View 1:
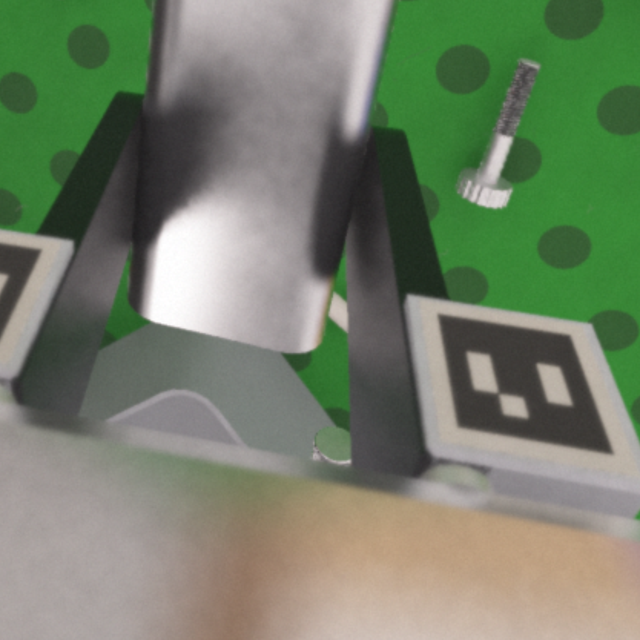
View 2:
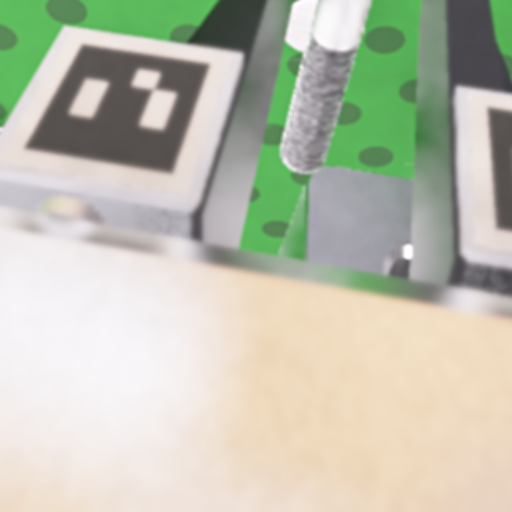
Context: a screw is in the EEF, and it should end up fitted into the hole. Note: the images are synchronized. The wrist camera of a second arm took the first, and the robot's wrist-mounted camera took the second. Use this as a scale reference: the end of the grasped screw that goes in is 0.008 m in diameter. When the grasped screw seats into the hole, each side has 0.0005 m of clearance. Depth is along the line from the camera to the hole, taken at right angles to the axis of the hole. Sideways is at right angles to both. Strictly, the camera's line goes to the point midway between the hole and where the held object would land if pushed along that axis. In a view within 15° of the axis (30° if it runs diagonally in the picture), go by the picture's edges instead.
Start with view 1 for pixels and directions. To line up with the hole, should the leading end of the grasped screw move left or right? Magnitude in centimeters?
left, 2.8 cm
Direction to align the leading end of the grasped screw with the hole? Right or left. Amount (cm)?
left, 2.8 cm
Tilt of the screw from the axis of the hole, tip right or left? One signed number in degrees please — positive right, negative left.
-3
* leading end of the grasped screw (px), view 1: [336, 443]
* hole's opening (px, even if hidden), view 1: [194, 289]
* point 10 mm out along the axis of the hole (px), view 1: [188, 338]
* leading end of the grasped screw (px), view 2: [302, 155]
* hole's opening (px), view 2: [413, 276]
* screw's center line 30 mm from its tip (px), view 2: [338, 21]
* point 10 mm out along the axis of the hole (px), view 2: [430, 246]
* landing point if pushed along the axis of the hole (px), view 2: [270, 242]
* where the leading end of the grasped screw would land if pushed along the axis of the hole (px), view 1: [367, 321]
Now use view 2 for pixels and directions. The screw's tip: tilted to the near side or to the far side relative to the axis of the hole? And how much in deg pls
near side, 1°
